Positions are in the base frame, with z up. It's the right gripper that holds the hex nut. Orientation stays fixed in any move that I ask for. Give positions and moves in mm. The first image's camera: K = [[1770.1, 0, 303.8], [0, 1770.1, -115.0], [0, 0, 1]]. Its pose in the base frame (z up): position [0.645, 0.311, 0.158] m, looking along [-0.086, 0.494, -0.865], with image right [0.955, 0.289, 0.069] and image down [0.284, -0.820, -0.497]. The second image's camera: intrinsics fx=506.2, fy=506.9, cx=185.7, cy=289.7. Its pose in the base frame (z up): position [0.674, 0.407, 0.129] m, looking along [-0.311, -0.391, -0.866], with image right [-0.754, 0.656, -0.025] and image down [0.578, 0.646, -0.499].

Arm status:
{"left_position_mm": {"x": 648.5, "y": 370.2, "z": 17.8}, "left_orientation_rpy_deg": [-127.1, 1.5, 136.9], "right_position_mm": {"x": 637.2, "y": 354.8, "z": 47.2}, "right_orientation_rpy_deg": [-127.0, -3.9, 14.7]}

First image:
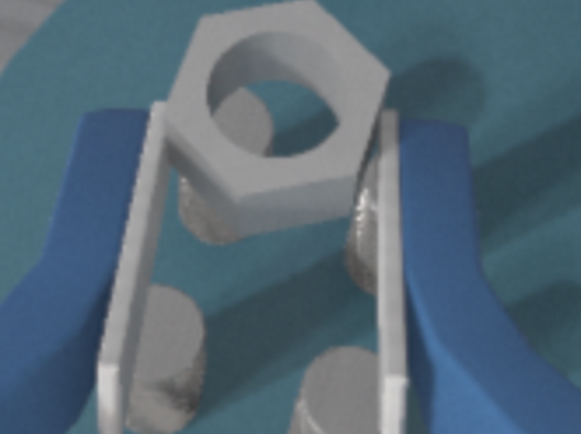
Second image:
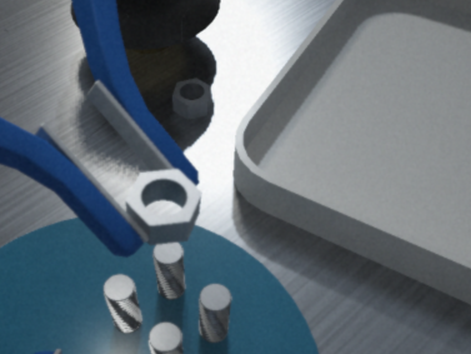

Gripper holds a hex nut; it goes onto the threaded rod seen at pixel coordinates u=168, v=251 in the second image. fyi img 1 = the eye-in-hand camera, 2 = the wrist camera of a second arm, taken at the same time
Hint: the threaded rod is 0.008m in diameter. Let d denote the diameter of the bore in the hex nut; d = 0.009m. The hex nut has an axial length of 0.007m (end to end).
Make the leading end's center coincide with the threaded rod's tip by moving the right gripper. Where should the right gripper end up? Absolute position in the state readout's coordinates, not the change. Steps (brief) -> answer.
Now at {"x": 637.2, "y": 354.8, "z": 47.2}
Move by {"x": -5.8, "y": -7.8, "z": -26.0}
x: 637.2 - 5.8 = 631.4
y: 354.8 - 7.8 = 347.0
z: 47.2 - 26.0 = 21.2
Answer: {"x": 631.4, "y": 347.0, "z": 21.2}
